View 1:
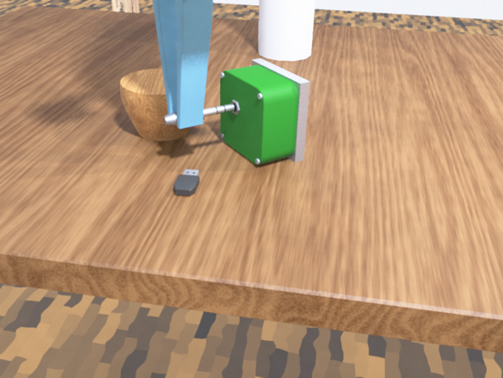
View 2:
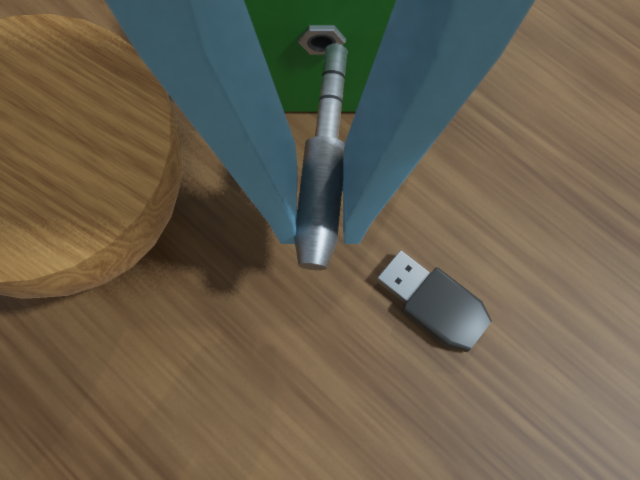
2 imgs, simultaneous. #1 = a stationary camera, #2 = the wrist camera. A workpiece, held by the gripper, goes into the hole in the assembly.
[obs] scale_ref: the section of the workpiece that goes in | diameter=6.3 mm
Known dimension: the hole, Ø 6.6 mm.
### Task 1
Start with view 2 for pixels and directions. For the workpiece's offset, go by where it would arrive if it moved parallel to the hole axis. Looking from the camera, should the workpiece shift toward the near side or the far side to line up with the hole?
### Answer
Far side

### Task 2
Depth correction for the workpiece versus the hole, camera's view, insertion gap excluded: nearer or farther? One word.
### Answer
farther

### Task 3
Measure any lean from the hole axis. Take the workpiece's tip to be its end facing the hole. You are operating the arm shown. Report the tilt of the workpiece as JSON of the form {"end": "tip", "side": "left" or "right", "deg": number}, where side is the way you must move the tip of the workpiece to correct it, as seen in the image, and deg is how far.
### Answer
{"end": "tip", "side": "left", "deg": 6}

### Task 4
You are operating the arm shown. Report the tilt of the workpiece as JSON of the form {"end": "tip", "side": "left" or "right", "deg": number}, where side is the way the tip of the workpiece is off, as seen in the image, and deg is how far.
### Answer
{"end": "tip", "side": "right", "deg": 6}

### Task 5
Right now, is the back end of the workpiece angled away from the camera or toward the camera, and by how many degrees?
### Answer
Away from the camera, 2 degrees

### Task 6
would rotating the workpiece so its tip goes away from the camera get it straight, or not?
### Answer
yes

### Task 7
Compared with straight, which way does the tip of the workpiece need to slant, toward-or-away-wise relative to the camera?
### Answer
Away from the camera

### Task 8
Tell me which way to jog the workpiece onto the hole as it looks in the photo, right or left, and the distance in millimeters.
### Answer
Left, 4.2 millimeters

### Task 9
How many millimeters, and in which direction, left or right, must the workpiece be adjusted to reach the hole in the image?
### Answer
4.2 mm, left

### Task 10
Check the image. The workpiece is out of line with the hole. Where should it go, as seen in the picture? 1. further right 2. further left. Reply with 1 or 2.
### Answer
2
